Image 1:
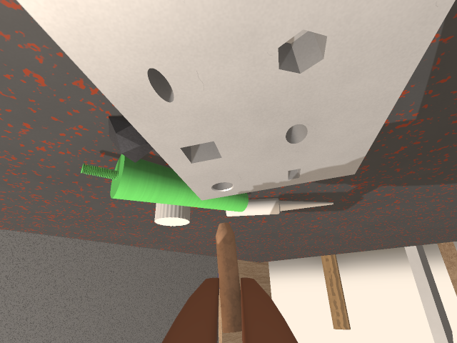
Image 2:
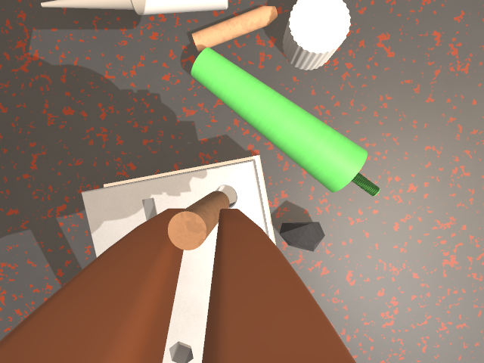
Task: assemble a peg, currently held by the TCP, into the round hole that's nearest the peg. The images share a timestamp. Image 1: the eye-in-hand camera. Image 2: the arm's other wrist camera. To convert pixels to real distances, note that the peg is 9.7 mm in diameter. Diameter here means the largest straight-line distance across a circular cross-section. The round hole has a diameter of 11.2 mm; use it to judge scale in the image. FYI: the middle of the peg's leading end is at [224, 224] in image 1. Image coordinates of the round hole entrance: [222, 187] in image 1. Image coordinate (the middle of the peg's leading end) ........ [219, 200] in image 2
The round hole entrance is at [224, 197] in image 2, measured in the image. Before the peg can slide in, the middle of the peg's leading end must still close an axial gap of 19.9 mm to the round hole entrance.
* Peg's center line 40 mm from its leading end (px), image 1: [231, 312]
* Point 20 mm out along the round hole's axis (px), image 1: [226, 223]
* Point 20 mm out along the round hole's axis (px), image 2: [217, 204]
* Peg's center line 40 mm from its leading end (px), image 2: [194, 223]
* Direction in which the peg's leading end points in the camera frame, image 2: [0.08, -0.08, 0.99]
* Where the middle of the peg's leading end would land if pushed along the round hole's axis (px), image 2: [227, 193]
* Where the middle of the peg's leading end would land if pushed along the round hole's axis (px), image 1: [220, 188]

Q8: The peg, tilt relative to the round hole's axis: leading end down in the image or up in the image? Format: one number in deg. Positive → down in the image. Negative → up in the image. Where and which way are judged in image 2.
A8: 1

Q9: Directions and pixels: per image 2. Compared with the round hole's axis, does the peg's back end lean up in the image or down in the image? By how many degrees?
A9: Up, 1 degree

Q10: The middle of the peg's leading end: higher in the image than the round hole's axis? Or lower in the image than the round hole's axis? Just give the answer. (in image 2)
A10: Higher

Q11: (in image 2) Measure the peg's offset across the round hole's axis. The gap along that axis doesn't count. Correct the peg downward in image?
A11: Yes

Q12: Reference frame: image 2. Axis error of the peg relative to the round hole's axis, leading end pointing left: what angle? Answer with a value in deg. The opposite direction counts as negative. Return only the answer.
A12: 0

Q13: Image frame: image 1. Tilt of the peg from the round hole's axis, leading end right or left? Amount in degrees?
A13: 0 degrees
